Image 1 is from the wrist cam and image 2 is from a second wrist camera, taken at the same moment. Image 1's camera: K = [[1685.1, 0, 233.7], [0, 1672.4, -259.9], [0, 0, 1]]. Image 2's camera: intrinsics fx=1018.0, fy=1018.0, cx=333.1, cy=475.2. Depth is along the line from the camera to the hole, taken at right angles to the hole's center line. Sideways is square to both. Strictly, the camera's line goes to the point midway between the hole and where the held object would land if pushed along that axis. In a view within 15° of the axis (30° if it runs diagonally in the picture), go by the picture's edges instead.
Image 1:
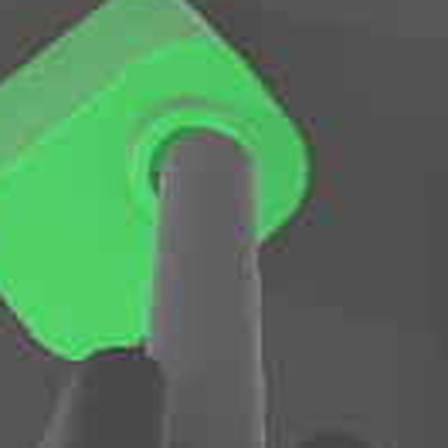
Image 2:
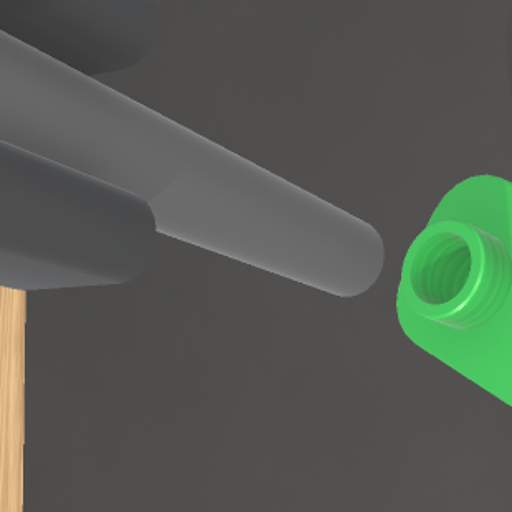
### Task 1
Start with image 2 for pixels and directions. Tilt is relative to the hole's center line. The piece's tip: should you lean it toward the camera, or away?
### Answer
toward
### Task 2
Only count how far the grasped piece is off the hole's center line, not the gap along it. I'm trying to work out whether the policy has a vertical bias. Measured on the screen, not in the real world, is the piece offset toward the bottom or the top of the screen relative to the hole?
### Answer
Bottom
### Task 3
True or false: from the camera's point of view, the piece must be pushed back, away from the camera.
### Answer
False
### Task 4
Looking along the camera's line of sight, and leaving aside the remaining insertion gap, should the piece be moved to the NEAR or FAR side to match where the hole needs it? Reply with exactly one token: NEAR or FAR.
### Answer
NEAR
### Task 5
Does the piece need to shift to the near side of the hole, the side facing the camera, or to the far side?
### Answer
near
